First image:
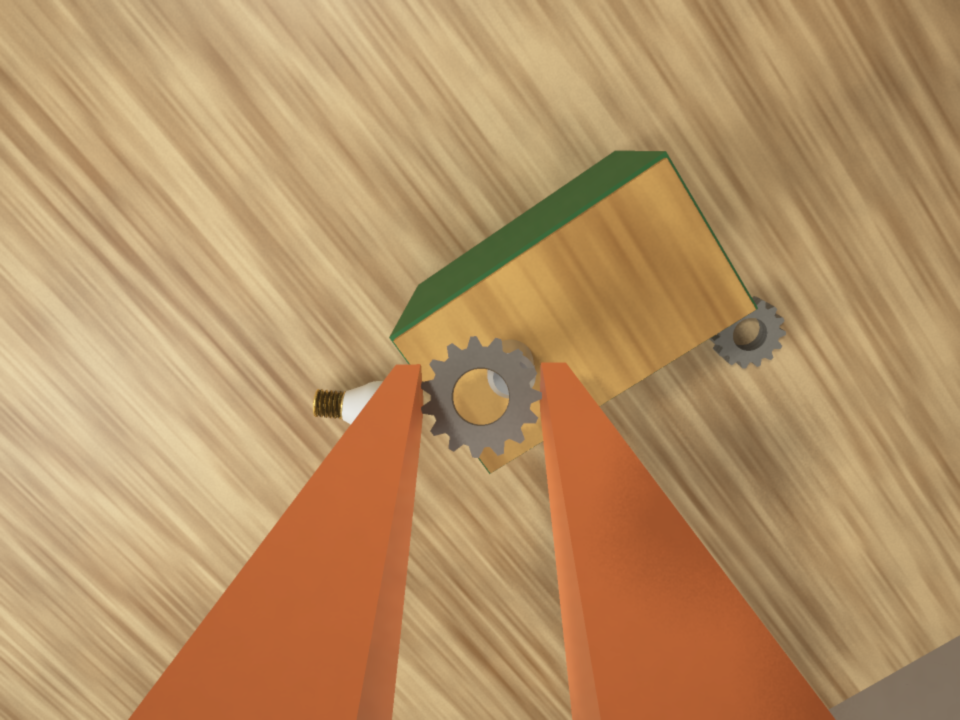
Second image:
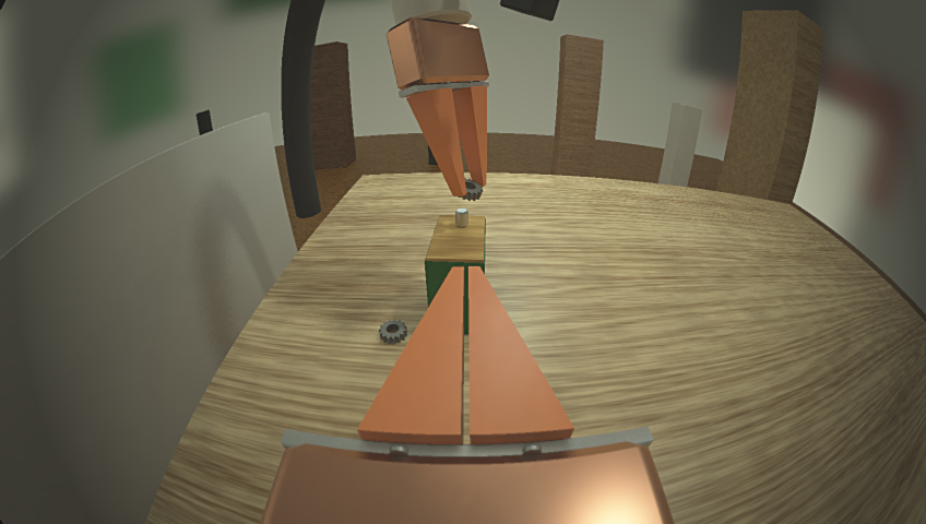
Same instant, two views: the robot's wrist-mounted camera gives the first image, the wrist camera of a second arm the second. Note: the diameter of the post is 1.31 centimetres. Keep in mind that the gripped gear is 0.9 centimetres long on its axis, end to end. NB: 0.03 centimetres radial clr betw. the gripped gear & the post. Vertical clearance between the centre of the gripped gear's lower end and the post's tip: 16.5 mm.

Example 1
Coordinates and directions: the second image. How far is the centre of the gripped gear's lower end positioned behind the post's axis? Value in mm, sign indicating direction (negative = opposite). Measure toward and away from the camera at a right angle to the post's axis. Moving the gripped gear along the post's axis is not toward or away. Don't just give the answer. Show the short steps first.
The second image: leading end at (466, 192), post at (461, 210)
The first image: leading end at (481, 396), post at (511, 377)
Let g be the gap along the axis, d the offset away from the second image's camera, and s the offset to the right in the second image
s ≈ 5.1 mm
In the second image it looks 17.5 mm out along the axis: 0.92 g + 0.4 d = 17.5
In the first image it looks -7.9 mm across the axis (right is positive): -0.84 d - 0.54 s = -7.9
Solving: g = 16.4 mm, d = 6.1 mm
Final answer: 6.1
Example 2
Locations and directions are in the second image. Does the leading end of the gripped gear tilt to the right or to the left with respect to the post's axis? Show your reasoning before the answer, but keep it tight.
Leading end at (466, 192)
10 mm back along its center line: (469, 184)
If it were straight, that would be at (466, 183)
The difference has a component of 2.6 px to the right
At about 1.01 px/mm, that's 2.6 / 1.01 = 2.6 mm
Its rear end leans asin(2.6 / 10) = 15° that way, so its leading end points to the left
Final answer: left
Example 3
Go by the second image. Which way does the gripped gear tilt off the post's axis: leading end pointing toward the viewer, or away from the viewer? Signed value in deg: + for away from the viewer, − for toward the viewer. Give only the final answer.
12
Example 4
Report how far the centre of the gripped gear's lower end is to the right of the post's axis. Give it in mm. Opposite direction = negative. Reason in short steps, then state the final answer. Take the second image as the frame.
Leading end at (466, 192), post at (461, 210)
Gap along the axis ≈ 16.5 mm
Pushed straight on, it lands at (466, 207)
Its miss has a component of 5.1 px to the right
Scale that way ≈ 0.98 px/mm
Offset = 5.1 / 0.98 = 5.2 mm
Final answer: 5.2
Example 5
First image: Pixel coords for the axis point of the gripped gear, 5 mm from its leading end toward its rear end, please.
(480, 396)
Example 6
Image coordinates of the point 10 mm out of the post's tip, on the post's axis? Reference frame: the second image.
(461, 201)
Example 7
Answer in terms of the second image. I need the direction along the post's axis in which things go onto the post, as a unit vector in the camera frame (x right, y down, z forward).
[-0.01, 0.84, 0.54]
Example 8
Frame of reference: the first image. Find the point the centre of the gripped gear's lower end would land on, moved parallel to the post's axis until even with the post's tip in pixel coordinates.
(482, 376)
